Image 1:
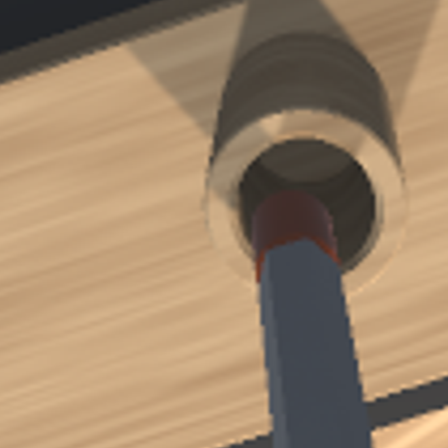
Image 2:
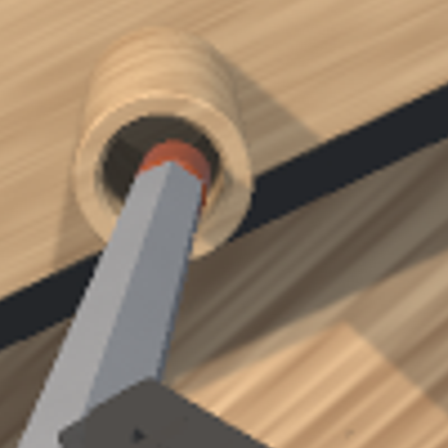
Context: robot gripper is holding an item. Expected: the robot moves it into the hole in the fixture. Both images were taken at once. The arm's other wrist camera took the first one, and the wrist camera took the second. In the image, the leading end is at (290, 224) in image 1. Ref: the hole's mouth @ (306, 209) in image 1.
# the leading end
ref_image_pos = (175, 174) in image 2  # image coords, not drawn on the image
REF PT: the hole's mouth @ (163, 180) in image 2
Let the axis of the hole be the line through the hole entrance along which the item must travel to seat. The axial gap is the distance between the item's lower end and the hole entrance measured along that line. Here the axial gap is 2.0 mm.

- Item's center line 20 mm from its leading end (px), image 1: (302, 302)
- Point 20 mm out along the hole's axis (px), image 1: (306, 266)
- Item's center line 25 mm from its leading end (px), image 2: (161, 217)
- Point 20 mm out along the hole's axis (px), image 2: (164, 230)
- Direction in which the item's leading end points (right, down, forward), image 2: [0.14, -0.04, 0.99]
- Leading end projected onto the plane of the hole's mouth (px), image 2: (175, 170)
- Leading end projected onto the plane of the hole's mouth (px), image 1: (290, 219)
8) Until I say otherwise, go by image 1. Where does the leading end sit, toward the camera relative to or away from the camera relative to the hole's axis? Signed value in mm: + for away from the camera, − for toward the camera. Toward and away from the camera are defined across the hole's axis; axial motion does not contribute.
+1.2
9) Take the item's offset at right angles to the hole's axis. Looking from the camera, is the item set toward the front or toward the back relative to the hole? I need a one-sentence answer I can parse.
It is set toward the back.
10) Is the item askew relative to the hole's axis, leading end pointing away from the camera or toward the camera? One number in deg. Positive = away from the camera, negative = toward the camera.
-6
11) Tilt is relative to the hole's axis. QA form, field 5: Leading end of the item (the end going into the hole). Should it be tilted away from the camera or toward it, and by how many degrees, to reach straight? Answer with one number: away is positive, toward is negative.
6°
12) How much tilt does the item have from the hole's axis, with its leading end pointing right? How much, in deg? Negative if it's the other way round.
-4
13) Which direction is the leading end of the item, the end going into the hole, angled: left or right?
left
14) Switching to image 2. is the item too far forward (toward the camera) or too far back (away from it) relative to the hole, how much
too far forward, 1.3 mm
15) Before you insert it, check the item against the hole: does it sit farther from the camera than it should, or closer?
Closer
